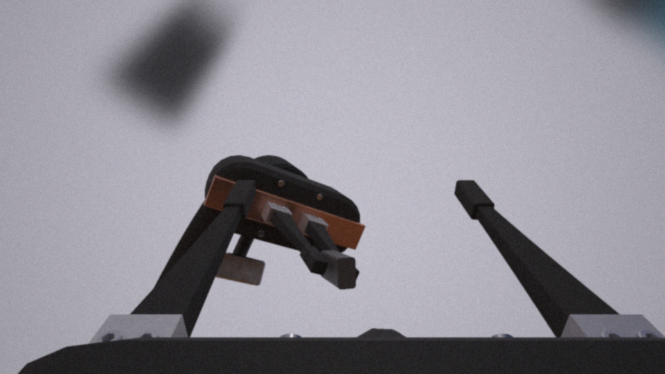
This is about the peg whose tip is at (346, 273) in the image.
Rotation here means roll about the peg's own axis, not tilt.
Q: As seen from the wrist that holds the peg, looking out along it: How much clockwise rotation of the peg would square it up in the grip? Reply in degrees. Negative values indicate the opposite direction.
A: -18.2
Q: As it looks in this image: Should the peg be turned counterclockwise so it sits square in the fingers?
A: no
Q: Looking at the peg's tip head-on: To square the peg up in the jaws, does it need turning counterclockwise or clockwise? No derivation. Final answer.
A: clockwise
